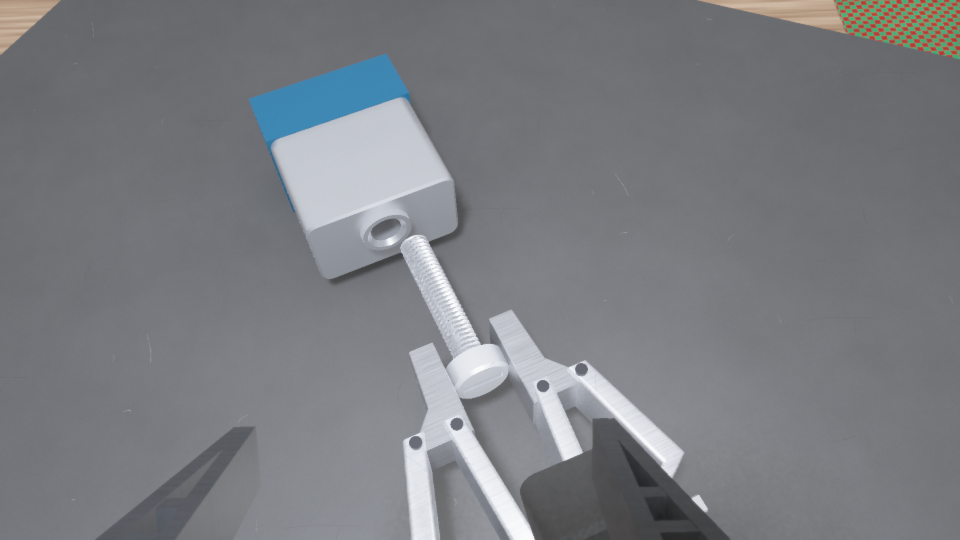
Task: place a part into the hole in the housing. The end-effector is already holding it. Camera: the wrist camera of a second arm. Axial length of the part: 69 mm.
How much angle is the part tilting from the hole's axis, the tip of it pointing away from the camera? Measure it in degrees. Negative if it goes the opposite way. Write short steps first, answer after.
If it were straight, the part would be seen about 55° from end-on
It's seen about 55° from end-on
Its rear end leans 55 - 55 = 0°
=> 0
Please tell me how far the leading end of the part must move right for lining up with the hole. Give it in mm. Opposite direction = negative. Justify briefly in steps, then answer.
Tip at [413, 243], hole at [387, 232]
Gap along the axis ≈ 11.4 mm
Pushed straight in, it lands at [403, 223]
Its miss has a component of 17.9 px right
Scale that way ≈ 2.39 px/mm
Offset = 17.9 / 2.39 = 7.5 mm
=> -7.5
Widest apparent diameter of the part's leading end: 28 px
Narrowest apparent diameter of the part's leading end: 16 px
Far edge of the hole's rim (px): [391, 241]
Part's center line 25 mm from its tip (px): [436, 290]
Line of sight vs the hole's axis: 53°
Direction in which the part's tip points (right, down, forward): [-0.41, -0.75, 0.52]
